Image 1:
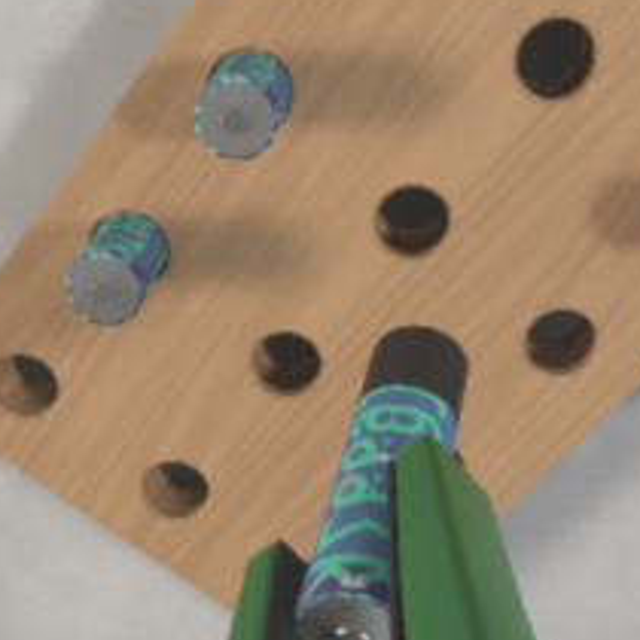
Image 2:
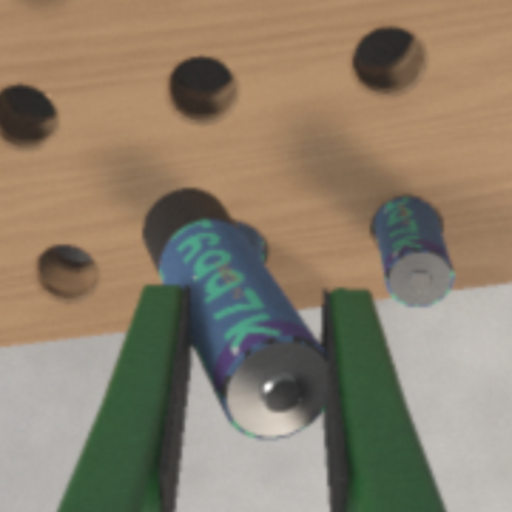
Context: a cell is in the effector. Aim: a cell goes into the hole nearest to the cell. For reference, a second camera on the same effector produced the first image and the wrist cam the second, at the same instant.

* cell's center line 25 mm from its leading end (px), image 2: [225, 296]
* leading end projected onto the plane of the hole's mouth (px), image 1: [409, 227]

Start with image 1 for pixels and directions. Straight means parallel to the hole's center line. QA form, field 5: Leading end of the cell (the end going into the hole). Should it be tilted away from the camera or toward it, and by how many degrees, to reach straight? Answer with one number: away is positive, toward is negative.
13.3°

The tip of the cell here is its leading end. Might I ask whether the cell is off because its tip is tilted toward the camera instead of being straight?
Yes
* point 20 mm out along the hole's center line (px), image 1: [416, 258]
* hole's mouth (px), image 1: [412, 224]
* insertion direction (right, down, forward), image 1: [0.05, -0.44, 0.90]
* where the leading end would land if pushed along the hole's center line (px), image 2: [206, 89]
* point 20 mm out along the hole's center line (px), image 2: [195, 125]
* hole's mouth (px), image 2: [201, 90]
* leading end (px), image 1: [420, 362]
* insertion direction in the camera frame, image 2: [0.05, -0.44, 0.90]
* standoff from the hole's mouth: 64 mm

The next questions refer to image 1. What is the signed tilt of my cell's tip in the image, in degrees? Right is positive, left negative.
11.5°

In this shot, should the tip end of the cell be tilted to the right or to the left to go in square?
It should be tilted to the left.
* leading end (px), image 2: [185, 228]
